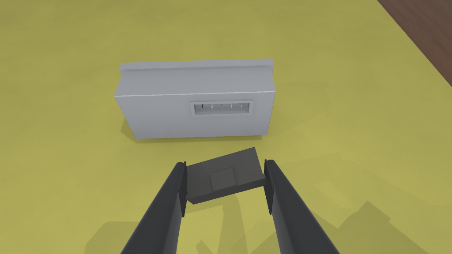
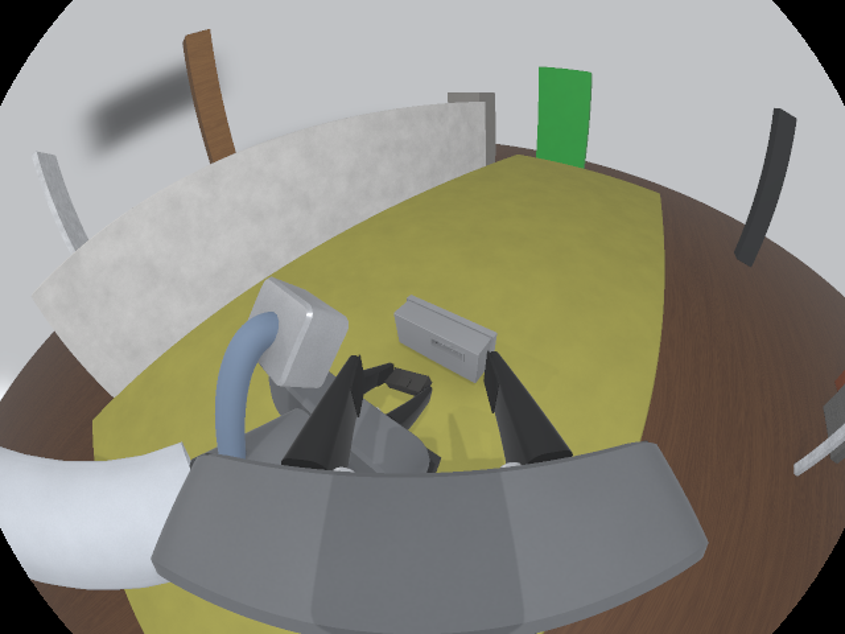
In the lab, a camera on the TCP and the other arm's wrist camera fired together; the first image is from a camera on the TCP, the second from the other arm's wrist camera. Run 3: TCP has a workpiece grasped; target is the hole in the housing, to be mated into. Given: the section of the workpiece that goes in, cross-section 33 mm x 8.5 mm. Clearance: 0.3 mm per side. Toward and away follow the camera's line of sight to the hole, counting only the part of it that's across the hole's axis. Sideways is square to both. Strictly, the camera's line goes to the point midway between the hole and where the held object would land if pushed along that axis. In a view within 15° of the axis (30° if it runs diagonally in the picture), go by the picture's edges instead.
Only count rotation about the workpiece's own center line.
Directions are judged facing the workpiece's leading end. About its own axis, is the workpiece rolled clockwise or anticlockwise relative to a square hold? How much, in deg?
13 degrees clockwise
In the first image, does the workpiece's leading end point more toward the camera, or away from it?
away
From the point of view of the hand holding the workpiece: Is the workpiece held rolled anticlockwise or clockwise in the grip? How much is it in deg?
13 degrees anticlockwise
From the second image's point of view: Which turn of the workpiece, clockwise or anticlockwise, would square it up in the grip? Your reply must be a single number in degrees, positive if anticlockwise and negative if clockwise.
-13
